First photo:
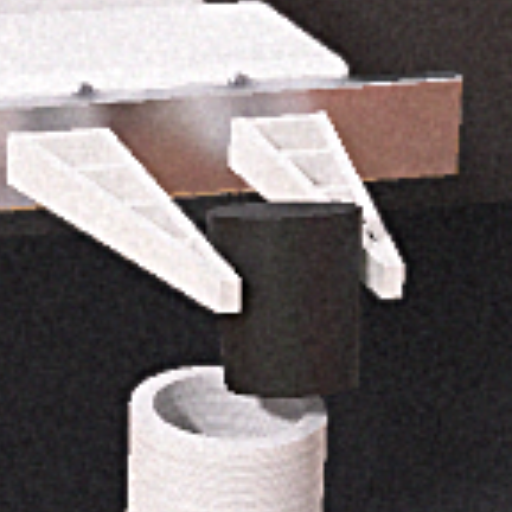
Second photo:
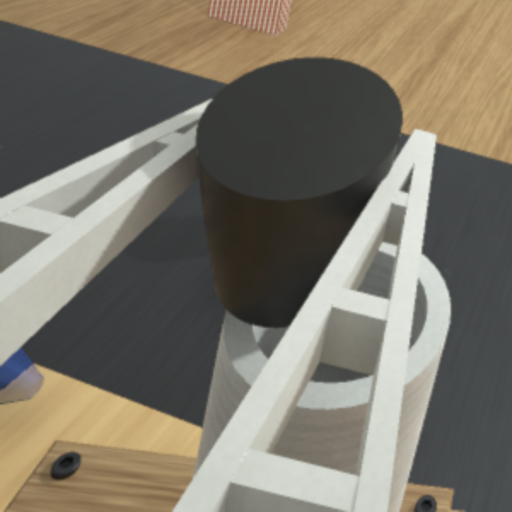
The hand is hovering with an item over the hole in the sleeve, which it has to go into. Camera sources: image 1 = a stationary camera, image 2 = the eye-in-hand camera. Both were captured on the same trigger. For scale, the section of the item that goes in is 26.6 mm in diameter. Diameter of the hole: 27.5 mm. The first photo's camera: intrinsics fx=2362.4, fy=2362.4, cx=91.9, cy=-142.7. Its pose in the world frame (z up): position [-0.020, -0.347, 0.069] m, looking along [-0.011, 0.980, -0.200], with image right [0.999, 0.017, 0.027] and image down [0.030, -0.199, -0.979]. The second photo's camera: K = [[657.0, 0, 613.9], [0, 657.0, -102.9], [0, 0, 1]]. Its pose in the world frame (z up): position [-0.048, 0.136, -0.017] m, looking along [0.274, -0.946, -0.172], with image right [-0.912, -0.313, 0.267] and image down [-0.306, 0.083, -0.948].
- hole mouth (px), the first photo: (228, 405)
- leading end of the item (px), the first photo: (291, 385)
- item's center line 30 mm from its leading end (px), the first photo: (284, 218)
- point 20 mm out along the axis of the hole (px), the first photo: (232, 301)
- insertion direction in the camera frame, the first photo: [-0.03, 0.98, 0.20]
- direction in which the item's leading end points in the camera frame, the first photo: [0.04, 1.00, -0.05]
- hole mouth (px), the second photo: (344, 306)
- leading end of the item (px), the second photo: (295, 255)
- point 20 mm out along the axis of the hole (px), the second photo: (368, 203)
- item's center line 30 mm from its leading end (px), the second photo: (305, 128)
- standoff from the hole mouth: 4.2 mm
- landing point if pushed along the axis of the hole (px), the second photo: (291, 276)
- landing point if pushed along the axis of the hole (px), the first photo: (290, 407)
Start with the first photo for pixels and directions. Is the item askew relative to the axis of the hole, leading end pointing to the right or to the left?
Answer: right
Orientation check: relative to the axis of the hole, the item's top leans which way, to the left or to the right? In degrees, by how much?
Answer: left, 5°
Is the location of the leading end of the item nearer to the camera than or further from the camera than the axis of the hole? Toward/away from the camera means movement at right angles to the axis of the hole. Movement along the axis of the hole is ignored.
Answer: further
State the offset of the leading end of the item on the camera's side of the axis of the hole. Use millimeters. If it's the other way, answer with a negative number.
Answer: -1.1
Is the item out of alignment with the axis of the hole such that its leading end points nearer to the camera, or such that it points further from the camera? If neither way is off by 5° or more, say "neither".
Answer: nearer
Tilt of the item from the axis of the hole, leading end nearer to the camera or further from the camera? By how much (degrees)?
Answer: nearer, 14°
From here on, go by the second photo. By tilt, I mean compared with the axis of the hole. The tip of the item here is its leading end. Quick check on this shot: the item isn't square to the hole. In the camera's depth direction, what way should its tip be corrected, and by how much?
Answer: Toward the camera, 14°
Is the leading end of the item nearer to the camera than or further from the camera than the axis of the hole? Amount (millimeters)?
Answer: further, 6.0 mm
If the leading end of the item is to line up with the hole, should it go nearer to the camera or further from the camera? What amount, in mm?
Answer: nearer, 6.0 mm
